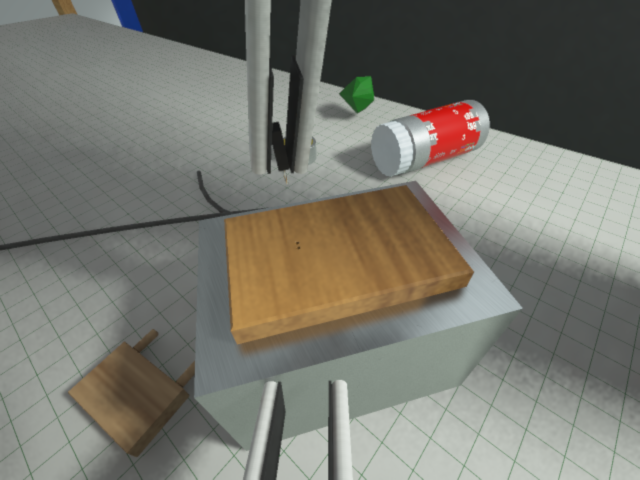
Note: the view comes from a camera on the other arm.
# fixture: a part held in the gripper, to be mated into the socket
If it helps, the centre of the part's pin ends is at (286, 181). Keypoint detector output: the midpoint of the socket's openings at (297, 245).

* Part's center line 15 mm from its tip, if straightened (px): (280, 139)

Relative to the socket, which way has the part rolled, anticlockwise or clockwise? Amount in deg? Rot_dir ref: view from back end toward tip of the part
Unclear from this view: somewhere between 19° clockwise and 15° anticlockwise. A closer look or another angle would help.

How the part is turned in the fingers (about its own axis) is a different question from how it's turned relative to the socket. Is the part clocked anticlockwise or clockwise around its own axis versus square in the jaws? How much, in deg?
Unclear from this view: probably between 18° clockwise and 16° anticlockwise. A closer look or another angle would help.
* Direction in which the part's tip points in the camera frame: [0.10, 0.69, 0.72]

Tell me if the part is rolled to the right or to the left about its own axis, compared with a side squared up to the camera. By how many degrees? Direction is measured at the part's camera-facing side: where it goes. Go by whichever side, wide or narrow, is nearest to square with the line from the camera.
Hard to tell from this view: probably between 8° left and 26° right. A closer look or another angle would help.
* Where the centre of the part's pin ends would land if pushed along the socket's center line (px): (293, 232)

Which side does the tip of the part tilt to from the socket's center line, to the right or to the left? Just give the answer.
Right

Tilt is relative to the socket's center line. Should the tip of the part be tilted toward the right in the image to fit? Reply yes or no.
no
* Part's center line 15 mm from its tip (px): (277, 139)

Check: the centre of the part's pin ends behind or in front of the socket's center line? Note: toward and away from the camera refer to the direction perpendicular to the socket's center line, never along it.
Behind

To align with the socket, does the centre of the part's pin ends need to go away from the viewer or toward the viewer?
Toward
